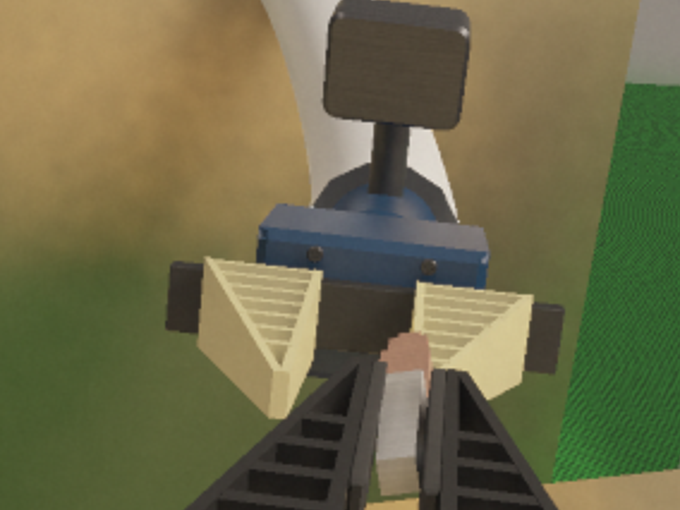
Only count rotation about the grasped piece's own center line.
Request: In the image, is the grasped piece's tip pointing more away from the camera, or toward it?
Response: Away
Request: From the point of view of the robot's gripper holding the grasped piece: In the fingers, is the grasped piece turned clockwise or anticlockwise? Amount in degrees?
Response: 15° anticlockwise
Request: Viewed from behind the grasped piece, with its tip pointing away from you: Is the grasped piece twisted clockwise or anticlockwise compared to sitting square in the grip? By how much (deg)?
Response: 15° anticlockwise
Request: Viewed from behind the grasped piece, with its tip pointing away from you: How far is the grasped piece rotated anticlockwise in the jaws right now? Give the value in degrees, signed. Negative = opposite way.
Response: 15
